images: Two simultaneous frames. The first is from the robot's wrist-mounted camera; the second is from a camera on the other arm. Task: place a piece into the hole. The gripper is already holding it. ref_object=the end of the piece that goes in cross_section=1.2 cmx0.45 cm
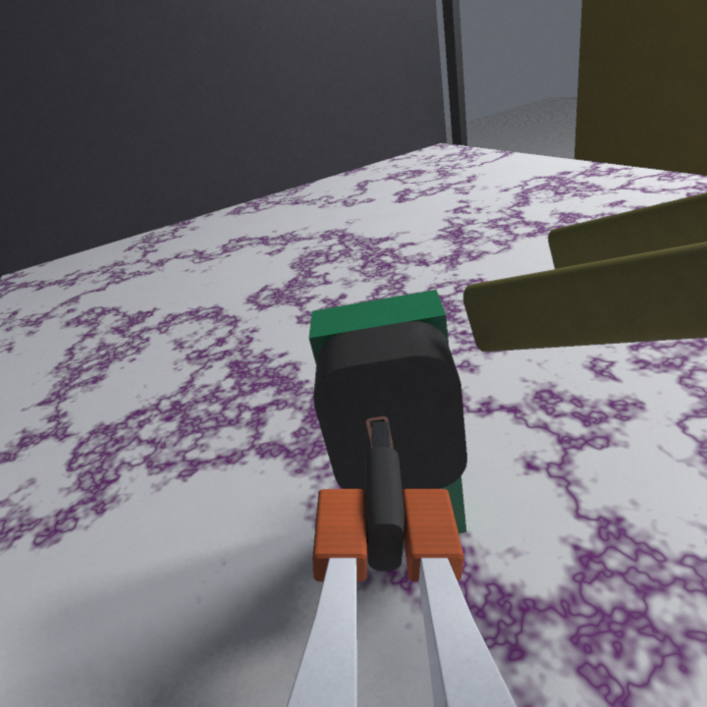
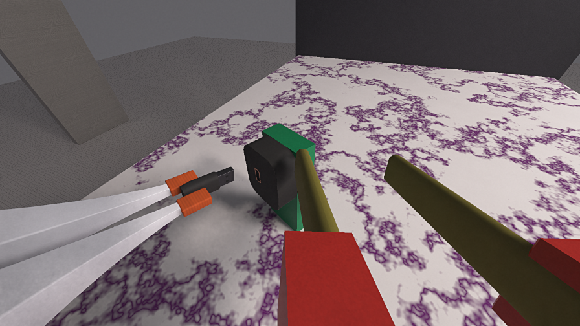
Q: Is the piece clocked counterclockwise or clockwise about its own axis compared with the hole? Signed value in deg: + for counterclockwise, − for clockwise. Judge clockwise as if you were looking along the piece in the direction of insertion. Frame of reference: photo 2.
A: -10
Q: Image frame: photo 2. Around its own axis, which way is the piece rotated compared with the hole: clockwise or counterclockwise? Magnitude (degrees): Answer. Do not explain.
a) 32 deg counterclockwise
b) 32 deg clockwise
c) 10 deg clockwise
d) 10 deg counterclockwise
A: c
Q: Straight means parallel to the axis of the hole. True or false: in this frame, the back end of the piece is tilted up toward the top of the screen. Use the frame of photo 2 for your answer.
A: True
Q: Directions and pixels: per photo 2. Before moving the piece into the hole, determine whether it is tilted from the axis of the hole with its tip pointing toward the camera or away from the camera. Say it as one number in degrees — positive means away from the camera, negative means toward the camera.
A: +3
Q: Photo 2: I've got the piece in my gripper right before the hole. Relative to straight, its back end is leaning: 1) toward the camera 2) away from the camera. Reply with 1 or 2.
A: 1
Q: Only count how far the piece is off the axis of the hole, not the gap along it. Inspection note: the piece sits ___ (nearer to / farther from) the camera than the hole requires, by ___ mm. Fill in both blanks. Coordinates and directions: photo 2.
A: Nearer to, 12.5 mm
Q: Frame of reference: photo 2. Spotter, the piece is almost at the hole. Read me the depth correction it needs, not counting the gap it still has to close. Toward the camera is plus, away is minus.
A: -12.5 mm
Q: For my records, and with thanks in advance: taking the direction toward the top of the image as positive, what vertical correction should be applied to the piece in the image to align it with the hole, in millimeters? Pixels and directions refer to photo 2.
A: -10.9 mm
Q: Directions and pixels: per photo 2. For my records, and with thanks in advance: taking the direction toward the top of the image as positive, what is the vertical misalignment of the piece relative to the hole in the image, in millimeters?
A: +10.9 mm
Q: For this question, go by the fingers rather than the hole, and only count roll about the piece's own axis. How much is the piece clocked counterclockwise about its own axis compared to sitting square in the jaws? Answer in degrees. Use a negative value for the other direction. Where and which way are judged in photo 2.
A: 0
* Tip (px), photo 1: (379, 440)
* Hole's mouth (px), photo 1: (379, 434)
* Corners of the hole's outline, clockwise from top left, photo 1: (369, 421), (384, 418), (390, 447), (375, 450)
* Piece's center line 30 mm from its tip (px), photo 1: (384, 527)
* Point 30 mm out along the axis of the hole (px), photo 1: (387, 510)
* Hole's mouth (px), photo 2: (257, 175)
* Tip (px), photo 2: (232, 173)
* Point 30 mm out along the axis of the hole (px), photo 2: (225, 193)
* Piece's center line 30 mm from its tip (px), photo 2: (191, 191)
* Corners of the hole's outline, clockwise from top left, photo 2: (255, 168), (258, 171), (260, 182), (256, 179)
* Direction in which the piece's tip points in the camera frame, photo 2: [0.75, -0.36, 0.55]
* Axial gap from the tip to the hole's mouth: 20.9 mm
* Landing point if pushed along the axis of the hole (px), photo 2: (256, 161)
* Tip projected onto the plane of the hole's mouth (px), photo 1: (375, 392)
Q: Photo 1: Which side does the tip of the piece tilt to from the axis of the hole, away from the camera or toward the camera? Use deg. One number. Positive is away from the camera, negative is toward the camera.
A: +6
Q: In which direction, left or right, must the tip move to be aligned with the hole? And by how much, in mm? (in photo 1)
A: Right, 0.2 mm
